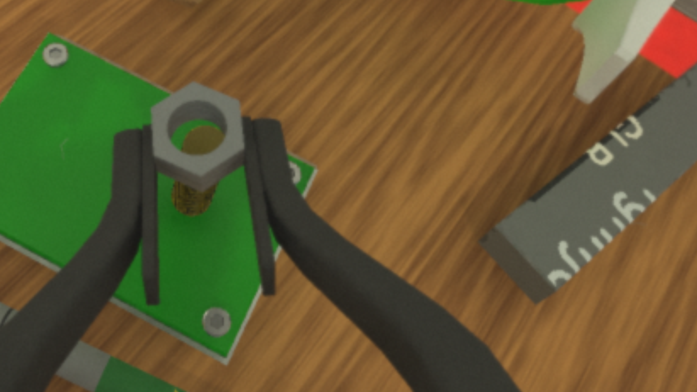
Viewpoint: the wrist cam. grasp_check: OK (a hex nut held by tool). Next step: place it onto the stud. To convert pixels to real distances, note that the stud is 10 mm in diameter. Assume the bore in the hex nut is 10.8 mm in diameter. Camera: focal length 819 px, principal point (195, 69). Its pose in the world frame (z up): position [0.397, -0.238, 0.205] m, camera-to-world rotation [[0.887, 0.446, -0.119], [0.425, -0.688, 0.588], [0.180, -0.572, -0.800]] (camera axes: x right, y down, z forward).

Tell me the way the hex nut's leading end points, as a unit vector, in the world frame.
[0.13, 0.21, -0.97]
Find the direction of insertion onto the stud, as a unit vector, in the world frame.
[0.00, 0.20, -0.98]
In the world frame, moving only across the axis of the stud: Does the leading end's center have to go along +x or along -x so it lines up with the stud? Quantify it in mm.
+x, 0.6 mm
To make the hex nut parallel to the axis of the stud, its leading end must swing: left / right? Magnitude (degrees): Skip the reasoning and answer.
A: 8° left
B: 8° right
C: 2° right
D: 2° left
A
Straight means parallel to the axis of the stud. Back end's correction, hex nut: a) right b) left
a
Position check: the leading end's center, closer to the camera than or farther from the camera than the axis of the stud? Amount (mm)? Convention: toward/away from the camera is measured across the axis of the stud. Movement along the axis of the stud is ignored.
Closer, 4.5 mm
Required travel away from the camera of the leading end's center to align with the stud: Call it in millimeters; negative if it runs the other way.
4.5
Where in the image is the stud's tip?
(206, 147)
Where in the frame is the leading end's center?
(198, 145)
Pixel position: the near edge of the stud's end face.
(200, 168)
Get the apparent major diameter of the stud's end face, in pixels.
47 px
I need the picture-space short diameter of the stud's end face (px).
44 px
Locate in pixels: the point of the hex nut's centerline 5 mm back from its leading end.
(197, 135)
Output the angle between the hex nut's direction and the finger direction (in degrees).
64°
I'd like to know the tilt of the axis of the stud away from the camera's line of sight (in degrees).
20°
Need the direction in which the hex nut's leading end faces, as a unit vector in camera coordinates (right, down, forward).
[0.04, 0.47, 0.88]
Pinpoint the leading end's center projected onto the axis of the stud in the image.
(212, 126)
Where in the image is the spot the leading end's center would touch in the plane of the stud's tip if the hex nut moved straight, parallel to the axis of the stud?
(193, 165)
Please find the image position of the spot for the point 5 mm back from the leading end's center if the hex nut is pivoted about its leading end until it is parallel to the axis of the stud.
(201, 136)
